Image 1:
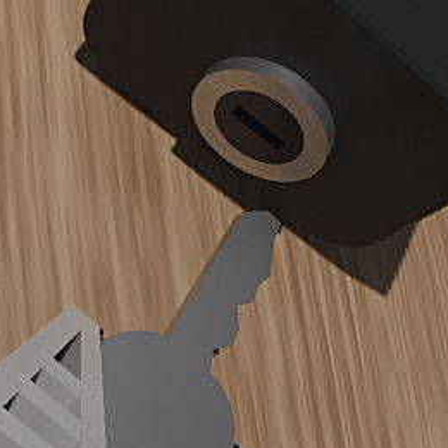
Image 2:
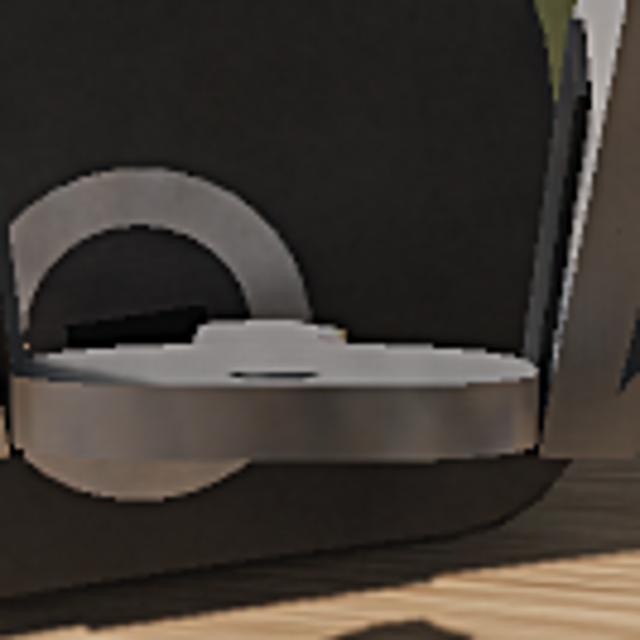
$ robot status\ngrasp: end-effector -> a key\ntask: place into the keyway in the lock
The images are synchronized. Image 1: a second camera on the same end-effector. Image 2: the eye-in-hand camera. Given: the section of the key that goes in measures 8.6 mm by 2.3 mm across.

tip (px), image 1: (269, 219)
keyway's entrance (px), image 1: (258, 128)
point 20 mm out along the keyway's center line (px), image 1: (199, 225)
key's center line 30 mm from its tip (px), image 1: (172, 385)
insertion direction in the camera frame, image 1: [0.46, -0.73, 0.50]
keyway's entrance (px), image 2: (138, 334)
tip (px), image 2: (274, 339)
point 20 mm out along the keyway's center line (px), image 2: (125, 358)
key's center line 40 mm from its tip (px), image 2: (274, 401)
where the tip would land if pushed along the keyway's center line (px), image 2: (271, 327)
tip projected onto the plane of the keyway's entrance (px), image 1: (299, 165)

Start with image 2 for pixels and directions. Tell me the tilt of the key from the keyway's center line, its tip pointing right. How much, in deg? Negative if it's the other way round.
1

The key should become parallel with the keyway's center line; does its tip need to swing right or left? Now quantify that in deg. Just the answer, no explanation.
left, 1°

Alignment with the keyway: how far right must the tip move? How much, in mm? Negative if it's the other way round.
-8.5

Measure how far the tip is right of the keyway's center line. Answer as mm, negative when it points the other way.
8.5

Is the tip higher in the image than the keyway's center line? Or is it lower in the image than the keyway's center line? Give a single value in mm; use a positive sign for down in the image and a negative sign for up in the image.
-0.4

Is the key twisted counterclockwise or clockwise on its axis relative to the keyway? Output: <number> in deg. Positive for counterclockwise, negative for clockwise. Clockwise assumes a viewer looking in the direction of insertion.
-8

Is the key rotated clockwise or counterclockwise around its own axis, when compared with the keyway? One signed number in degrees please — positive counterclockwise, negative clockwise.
-8
